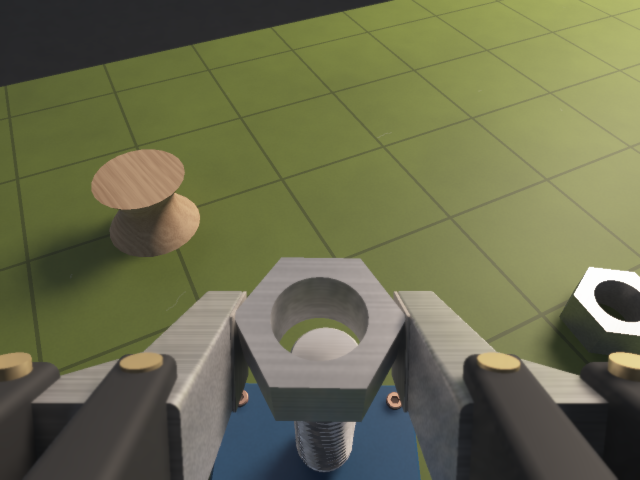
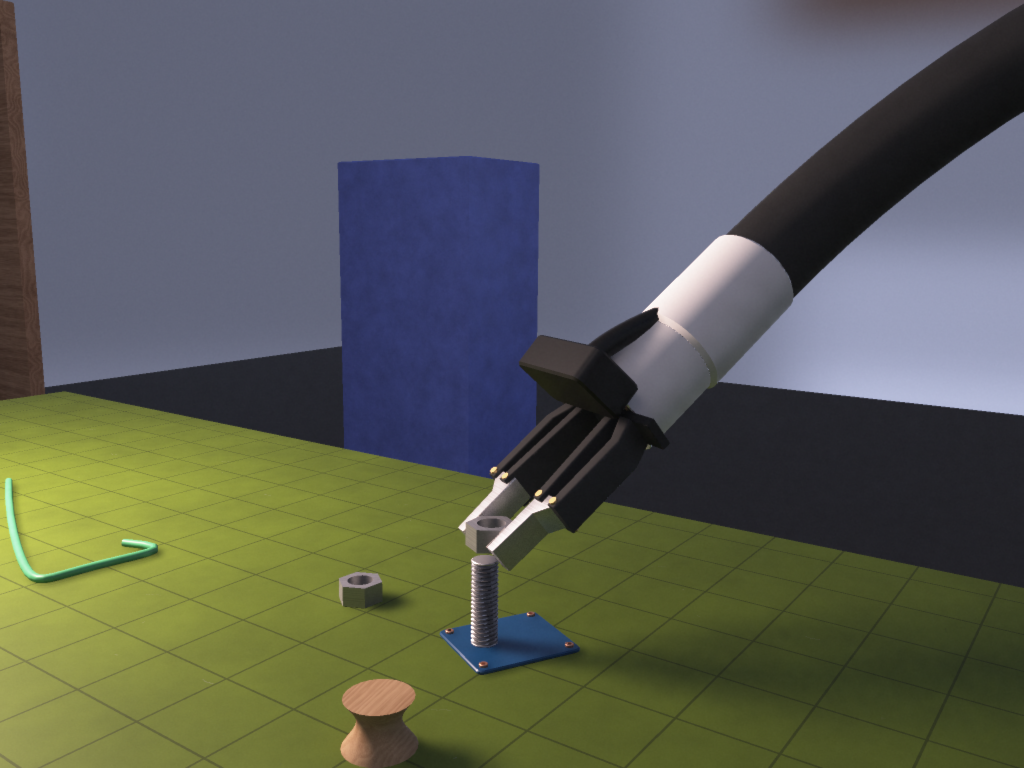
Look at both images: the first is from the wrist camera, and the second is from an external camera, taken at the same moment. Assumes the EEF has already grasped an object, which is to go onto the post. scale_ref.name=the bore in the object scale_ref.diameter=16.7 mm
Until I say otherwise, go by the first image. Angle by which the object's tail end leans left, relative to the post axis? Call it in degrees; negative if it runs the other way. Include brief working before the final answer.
Lower end at (319, 355)
10 mm back along its center line: (319, 327)
If it were straight, that would be at (319, 327)
The difference has a component of 0.1 px left
At about 5.7 px/mm, that's 0.1 / 5.7 = 0.0 mm
Its tail end leans asin(0.0 / 10) = 0° that way
Answer: 0
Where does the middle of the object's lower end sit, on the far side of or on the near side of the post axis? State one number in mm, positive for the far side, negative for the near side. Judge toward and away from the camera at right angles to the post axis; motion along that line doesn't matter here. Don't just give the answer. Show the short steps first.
The first image: lower end at (319, 355), post at (325, 358)
The second image: lower end at (491, 545), post at (484, 559)
Let g be the gap along the axis, d the offset away from the first image's camera, and s the offset to the right in the first image
s ≈ -1.2 mm
In the first image it looks 0.6 mm out along the axis: 0.47 g + 0.88 d + 0.01 s = 0.6
In the second image it looks 7.5 mm out along the axis: 0.94 g - 0.15 d + 0.32 s = 7.5
Solving: g = 7.8 mm, d = -3.5 mm
Answer: -3.5
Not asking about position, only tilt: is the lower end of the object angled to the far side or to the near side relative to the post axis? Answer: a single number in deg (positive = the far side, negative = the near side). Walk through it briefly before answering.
If it were straight, the object would be seen about 28° from end-on
It's seen about 28° from end-on
Its tail end leans 28 - 28 = 0°
Answer: 0
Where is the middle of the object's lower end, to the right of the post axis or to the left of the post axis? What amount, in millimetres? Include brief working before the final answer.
Lower end at (319, 355), post at (325, 358)
Gap along the axis ≈ 7.9 mm
Pushed straight on, it lands at (319, 374)
Its miss has a component of 5.9 px left
Scale that way ≈ 4.87 px/mm
Offset = 5.9 / 4.87 = 1.2 mm
Answer: Left, 1.2 mm
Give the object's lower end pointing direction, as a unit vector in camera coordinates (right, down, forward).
[0.00, 0.66, 0.75]
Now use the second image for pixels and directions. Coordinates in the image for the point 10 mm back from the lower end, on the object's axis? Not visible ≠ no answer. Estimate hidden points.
(491, 529)
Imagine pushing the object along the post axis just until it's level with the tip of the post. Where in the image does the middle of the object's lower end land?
(491, 559)
